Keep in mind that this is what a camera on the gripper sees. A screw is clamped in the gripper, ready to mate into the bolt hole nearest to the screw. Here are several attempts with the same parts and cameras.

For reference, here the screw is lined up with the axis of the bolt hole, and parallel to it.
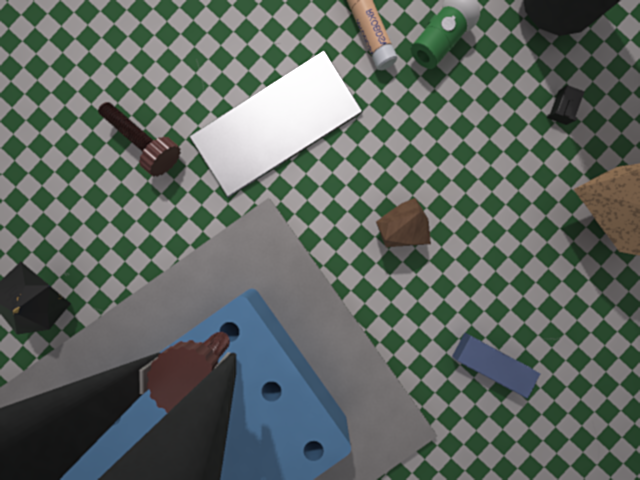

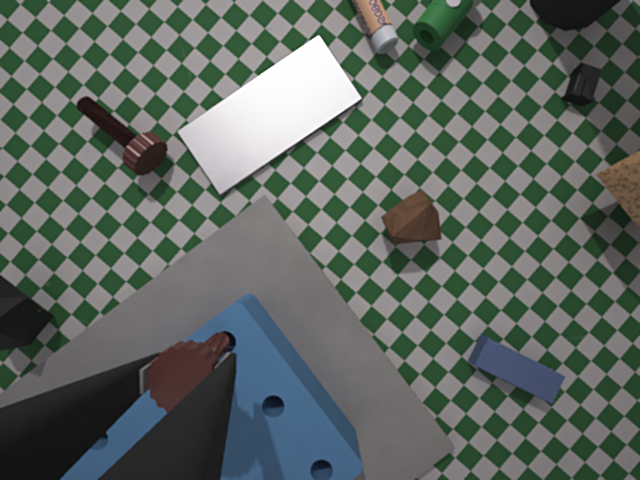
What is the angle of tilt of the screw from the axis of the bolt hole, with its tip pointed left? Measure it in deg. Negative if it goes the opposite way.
0
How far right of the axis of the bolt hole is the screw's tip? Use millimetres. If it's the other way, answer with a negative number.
-2.2
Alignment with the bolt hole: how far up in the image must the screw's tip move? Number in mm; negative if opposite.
-0.4
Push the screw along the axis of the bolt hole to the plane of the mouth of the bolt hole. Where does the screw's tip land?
(220, 341)

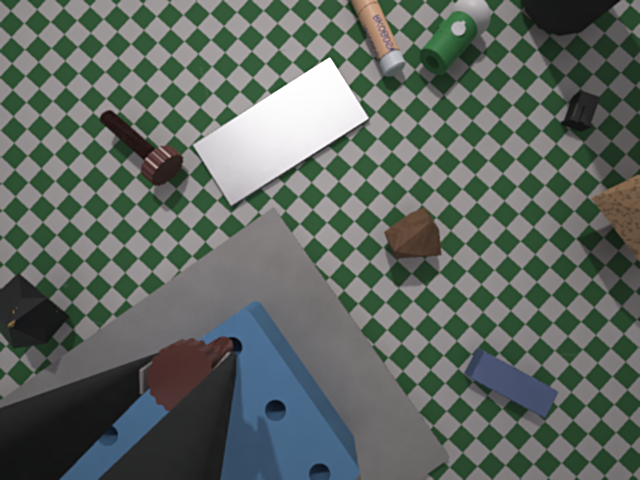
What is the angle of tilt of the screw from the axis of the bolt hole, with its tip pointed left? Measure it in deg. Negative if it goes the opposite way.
-1
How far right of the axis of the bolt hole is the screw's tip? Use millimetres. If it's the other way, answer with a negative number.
-1.5
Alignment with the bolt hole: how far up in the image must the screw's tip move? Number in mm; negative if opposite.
-3.3
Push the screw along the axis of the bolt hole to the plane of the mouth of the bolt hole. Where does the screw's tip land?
(229, 340)
